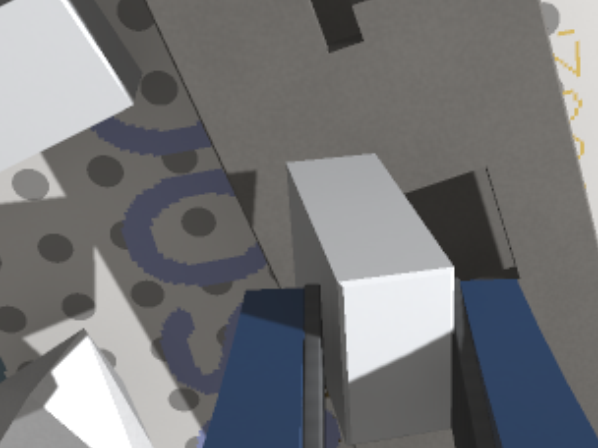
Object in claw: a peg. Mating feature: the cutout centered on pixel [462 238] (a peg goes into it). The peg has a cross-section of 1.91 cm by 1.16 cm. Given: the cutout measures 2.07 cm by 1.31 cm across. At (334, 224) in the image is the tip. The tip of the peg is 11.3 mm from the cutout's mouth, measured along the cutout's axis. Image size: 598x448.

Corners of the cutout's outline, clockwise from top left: (400, 195), (486, 166), (520, 278), (440, 305)
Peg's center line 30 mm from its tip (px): (386, 333)
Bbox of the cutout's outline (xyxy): [400, 166, 520, 305]
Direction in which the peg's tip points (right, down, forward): [-0.25, -0.41, 0.87]
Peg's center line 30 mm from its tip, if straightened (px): (350, 362)
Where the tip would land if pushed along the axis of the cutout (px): (329, 186)
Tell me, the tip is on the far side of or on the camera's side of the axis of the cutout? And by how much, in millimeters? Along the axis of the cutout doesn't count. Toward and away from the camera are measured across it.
Camera's side, 13.6 mm
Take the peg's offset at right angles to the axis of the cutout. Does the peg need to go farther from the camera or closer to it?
Farther from the camera, by 13.6 mm.
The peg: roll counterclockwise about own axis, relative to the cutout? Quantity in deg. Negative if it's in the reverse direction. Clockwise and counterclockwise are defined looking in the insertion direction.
-17
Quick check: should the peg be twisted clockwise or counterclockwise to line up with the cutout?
counterclockwise
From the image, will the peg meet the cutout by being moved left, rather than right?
No
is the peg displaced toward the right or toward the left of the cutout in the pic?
toward the left
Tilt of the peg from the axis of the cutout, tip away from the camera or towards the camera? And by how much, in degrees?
Away, 4°
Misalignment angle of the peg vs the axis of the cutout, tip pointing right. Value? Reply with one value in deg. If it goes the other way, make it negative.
-9
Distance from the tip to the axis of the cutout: 21.9 mm
